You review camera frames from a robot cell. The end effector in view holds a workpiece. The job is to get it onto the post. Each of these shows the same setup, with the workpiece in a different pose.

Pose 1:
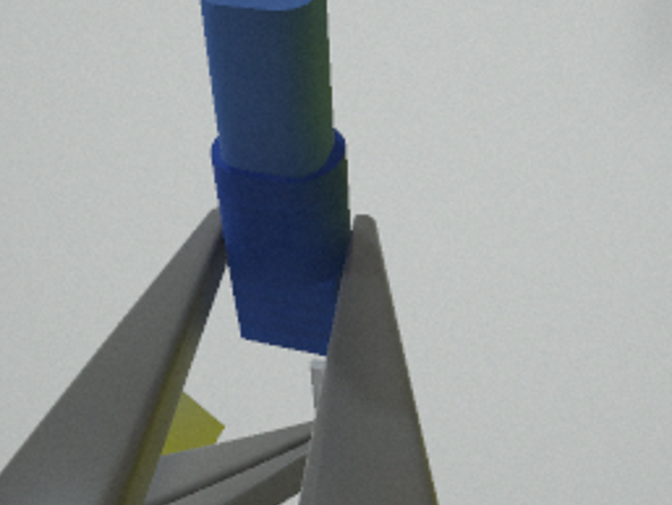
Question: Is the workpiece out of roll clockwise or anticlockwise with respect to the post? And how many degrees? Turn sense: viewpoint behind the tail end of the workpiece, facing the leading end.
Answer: 3° anticlockwise
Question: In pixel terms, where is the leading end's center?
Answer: (298, 329)
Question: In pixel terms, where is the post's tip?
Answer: (336, 368)
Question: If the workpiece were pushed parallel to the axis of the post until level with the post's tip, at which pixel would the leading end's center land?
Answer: (307, 406)

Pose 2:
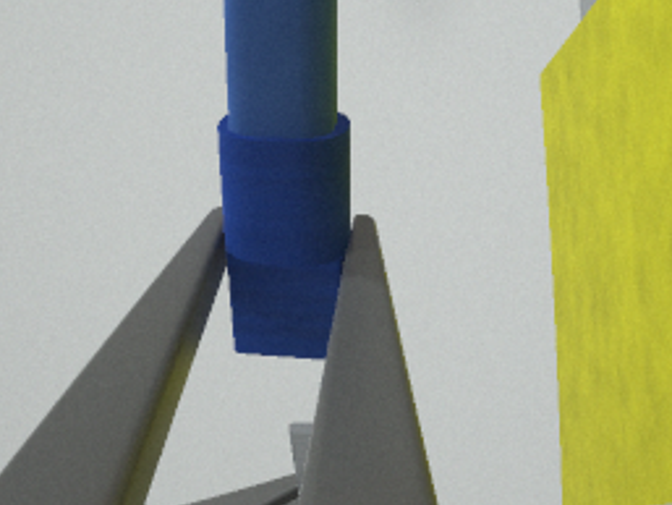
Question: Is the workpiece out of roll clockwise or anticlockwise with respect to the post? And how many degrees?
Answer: 4° clockwise
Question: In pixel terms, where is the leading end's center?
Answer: (293, 342)
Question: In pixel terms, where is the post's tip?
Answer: (317, 428)
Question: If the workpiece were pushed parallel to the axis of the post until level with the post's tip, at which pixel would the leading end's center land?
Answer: (304, 429)

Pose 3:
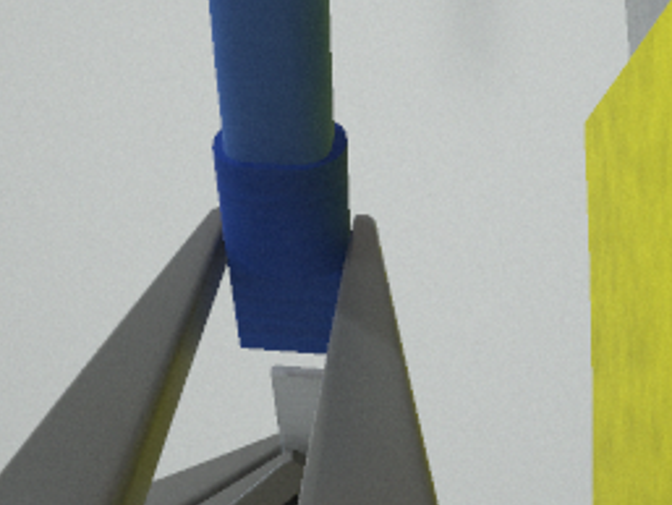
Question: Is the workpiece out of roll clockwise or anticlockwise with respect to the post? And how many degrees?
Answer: 0°
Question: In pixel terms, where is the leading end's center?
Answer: (296, 333)
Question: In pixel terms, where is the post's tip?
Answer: (300, 372)
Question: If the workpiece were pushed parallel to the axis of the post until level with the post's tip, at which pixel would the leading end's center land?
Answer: (300, 372)

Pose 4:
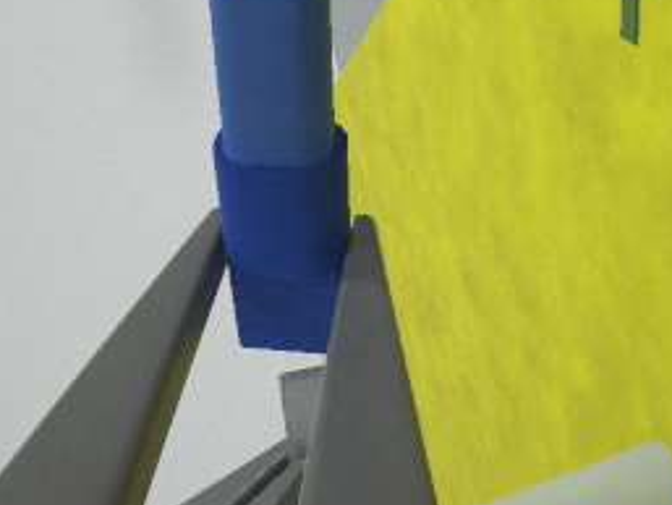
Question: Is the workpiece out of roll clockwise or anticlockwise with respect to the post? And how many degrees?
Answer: 22° clockwise
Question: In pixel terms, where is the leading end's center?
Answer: (296, 332)
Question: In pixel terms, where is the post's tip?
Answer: (309, 372)
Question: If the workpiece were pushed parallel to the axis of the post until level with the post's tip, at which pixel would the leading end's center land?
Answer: (300, 370)

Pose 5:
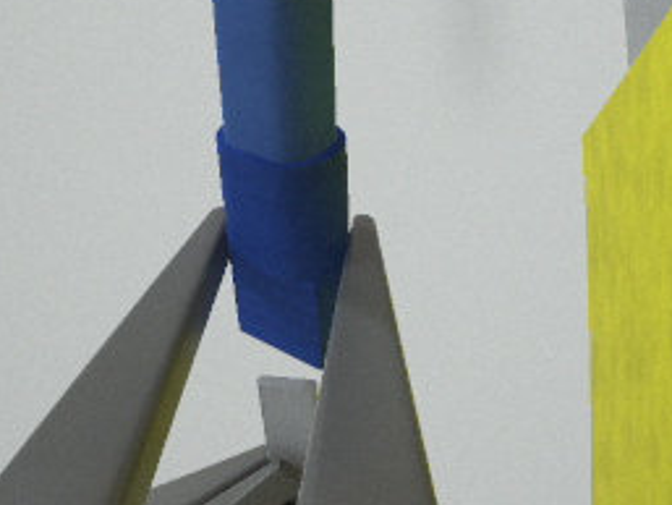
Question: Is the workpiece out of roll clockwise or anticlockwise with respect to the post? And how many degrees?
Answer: 29° clockwise
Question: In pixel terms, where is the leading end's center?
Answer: (296, 335)
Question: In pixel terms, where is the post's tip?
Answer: (286, 382)
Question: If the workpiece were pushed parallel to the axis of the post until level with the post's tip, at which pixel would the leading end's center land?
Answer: (301, 383)
